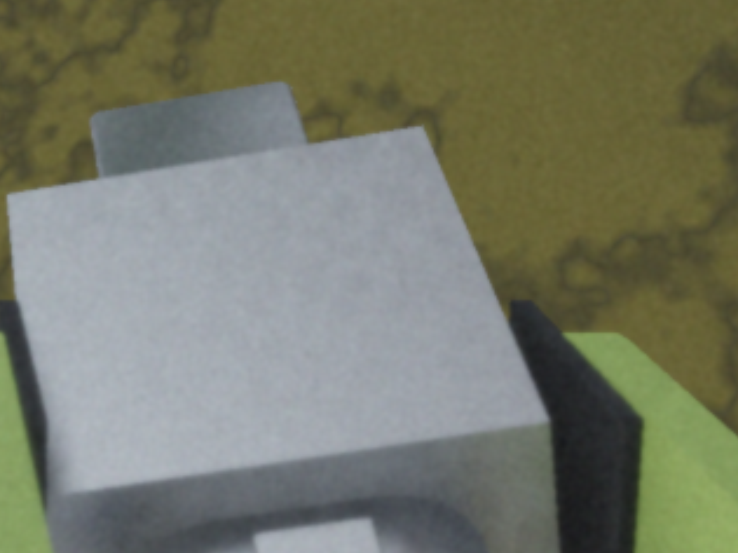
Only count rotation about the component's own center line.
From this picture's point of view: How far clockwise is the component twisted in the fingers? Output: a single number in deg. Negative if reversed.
-12

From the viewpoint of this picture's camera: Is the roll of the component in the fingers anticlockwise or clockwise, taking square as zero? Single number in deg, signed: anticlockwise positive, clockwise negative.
+12

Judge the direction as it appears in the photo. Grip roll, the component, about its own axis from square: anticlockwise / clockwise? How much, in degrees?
12° anticlockwise
